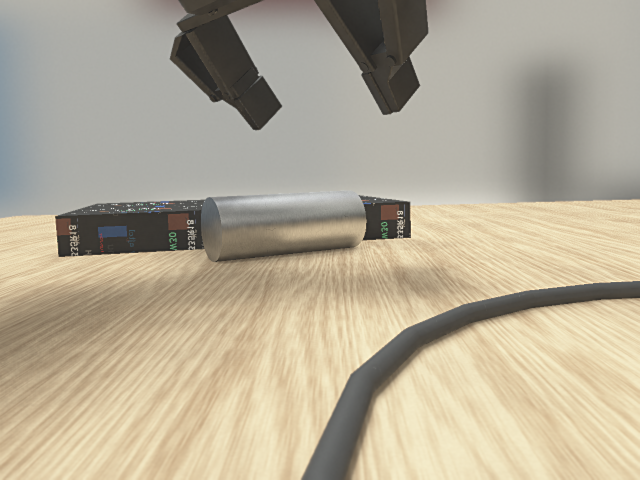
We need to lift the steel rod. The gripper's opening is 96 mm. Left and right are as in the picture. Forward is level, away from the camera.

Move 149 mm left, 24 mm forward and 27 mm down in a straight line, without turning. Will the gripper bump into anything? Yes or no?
No
